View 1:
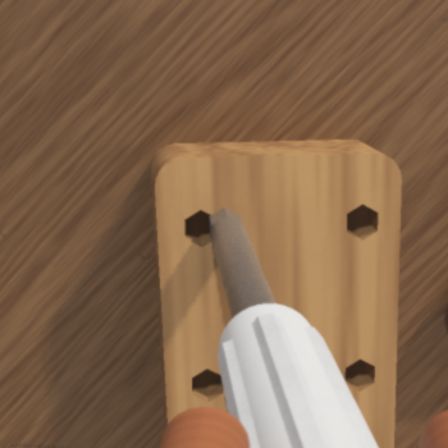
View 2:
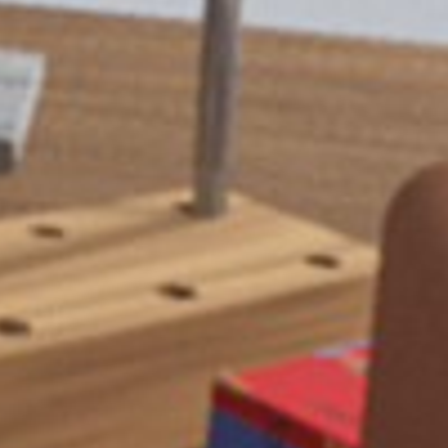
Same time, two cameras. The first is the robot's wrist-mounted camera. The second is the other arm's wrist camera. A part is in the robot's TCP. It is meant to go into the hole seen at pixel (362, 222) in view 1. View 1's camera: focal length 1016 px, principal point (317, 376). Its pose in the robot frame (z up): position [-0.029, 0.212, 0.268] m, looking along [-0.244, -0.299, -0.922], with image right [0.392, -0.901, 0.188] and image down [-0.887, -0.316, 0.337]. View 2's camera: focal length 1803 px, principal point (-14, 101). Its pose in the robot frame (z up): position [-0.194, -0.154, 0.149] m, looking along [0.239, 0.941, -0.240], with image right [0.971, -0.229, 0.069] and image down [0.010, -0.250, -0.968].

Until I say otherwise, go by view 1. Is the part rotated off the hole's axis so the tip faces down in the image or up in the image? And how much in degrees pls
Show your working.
Tip at (224, 224)
50 mm back along its center line: (245, 286)
If it were straight, that would be at (253, 279)
The difference has a component of 6.7 px down in the image
At about 5.43 px/mm, that's 6.7 / 5.43 = 1.2 mm
Its back end leans asin(1.2 / 50) = 1° that way, so its tip points up in the image
Final answer: Up, 1 degree
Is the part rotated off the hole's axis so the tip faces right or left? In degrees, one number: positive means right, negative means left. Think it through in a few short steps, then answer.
Tip at (224, 224)
50 mm back along its center line: (245, 286)
If it were straight, that would be at (253, 279)
The difference has a component of 7.6 px left
At about 5.56 px/mm, that's 7.6 / 5.56 = 1.4 mm
Its back end leans asin(1.4 / 50) = 2° that way, so its tip points right
Final answer: 2
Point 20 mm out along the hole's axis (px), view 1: (384, 241)
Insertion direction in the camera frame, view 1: [-0.19, -0.34, 0.92]
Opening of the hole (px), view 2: (322, 261)
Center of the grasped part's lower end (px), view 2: (209, 212)
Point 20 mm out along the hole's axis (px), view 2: (334, 159)
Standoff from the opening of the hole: 0.3 mm
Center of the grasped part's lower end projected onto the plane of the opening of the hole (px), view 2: (209, 213)
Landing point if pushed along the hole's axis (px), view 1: (224, 223)
